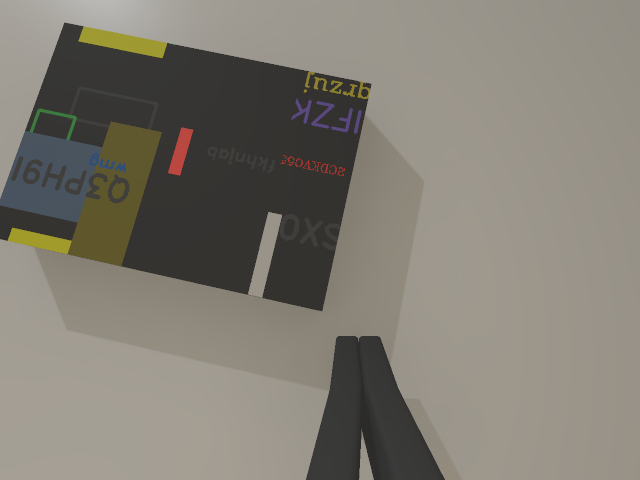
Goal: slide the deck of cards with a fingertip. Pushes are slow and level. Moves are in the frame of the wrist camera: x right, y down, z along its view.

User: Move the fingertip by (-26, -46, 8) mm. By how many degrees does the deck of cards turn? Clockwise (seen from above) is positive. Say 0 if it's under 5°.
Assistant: -12

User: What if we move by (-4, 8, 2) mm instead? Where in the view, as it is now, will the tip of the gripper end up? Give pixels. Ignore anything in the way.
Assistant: (342, 384)

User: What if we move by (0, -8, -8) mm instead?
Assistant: (358, 337)

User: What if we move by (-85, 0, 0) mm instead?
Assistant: (55, 359)

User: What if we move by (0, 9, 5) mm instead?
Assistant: (355, 385)
